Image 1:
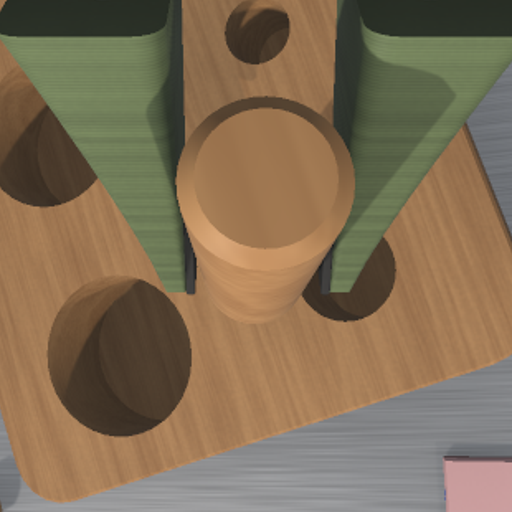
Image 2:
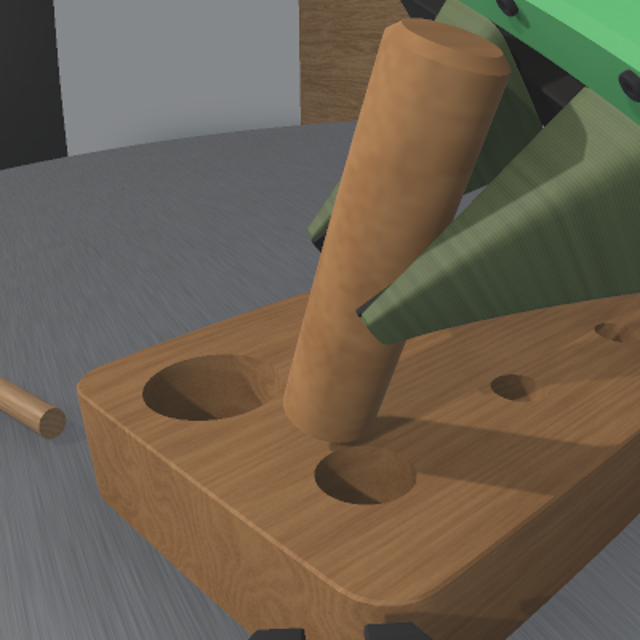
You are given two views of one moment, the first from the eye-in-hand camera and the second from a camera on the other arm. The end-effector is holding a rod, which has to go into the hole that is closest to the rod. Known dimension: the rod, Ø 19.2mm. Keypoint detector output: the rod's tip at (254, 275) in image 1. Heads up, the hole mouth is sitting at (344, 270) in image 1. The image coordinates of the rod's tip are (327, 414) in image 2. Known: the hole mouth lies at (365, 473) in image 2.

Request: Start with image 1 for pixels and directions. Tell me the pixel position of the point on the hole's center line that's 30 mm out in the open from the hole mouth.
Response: (304, 267)
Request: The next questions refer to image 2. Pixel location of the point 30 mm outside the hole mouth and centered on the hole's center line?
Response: (367, 329)
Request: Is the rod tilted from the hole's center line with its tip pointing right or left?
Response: Left
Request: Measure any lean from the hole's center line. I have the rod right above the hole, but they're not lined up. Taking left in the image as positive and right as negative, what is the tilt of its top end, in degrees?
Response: -14°
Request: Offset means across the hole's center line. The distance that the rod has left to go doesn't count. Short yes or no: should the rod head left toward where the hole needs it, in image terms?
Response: No
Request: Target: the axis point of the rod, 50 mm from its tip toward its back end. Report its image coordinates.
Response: (395, 204)
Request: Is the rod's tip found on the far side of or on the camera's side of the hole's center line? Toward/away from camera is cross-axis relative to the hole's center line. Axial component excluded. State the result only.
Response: Far side
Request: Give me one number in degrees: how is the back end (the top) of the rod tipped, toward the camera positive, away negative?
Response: +15°
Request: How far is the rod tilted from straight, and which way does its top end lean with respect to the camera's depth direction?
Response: 15 degrees, top end toward the camera
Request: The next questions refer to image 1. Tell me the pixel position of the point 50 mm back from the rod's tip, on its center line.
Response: (259, 228)
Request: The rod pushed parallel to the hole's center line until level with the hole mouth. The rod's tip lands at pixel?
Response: (261, 275)
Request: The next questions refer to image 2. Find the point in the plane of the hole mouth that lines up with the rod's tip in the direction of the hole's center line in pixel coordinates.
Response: (327, 432)
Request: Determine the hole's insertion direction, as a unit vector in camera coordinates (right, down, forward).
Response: [0.00, 0.82, 0.58]
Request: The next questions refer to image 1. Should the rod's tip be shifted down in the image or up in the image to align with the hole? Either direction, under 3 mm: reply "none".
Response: none
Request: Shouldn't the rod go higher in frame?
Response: Yes
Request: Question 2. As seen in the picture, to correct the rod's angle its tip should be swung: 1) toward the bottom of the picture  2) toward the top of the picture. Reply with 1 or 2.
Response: 2
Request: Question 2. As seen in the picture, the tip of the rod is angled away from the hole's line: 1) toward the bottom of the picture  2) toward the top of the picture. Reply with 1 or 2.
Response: 1
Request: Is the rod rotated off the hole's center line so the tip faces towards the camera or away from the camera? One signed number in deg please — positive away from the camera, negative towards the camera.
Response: +19
